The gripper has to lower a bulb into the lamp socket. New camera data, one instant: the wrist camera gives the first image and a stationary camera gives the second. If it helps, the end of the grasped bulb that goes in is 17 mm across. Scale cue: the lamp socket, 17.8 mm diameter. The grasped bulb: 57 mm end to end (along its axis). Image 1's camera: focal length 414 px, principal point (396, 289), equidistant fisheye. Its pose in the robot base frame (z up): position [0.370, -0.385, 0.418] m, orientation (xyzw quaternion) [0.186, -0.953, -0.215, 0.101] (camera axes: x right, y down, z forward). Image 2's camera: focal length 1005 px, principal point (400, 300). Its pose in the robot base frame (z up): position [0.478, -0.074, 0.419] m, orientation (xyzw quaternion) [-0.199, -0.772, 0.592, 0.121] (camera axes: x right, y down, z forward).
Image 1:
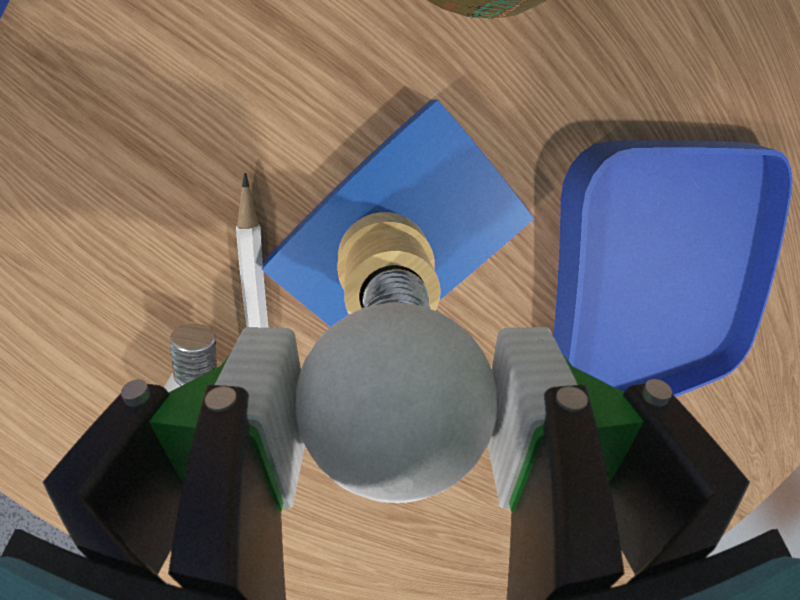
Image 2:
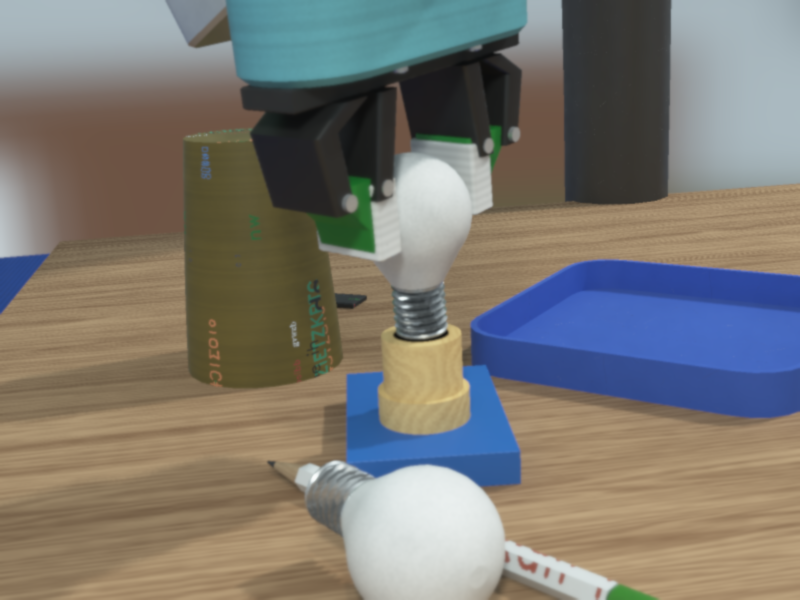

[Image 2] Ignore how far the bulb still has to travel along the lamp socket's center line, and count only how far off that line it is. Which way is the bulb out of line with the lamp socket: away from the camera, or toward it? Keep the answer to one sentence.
It is out of line away from the camera.

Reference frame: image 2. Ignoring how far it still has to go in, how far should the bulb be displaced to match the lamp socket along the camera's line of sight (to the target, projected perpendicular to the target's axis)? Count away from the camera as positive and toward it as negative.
-0.8 mm

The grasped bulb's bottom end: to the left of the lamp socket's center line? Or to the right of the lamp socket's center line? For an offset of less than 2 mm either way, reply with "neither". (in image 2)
neither

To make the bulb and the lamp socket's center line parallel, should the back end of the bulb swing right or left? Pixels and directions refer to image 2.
right

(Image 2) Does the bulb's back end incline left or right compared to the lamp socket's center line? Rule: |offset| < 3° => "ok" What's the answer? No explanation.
ok

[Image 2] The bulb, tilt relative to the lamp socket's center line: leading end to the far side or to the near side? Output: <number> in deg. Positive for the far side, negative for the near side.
7

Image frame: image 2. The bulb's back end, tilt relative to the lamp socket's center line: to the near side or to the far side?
near side

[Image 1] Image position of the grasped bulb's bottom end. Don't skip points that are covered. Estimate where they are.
(396, 296)

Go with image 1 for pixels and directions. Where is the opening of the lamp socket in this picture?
(392, 296)

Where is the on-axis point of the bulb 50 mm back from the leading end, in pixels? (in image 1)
(396, 452)

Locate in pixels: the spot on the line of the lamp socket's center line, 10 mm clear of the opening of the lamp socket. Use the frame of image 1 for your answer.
(397, 315)

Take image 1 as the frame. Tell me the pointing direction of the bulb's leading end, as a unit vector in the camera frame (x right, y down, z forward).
[0.00, -0.49, 0.87]

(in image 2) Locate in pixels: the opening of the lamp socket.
(421, 333)

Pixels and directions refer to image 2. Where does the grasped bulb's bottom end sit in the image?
(421, 329)

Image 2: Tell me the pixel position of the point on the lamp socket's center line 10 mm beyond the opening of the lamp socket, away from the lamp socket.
(419, 303)

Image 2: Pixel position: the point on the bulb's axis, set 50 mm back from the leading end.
(408, 176)

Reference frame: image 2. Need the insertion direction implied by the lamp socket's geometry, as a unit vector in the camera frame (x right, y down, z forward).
[0.05, 0.96, 0.27]

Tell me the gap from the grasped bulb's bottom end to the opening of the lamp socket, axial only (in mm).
1.1 mm

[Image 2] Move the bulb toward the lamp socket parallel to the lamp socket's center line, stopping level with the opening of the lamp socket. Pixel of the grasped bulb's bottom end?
(421, 332)

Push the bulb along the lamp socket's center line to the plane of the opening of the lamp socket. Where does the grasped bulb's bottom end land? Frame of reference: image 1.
(395, 295)

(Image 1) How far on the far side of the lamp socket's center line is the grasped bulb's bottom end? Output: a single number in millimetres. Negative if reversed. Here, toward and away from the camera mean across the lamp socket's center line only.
-0.2

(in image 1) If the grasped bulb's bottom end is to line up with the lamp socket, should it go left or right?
left
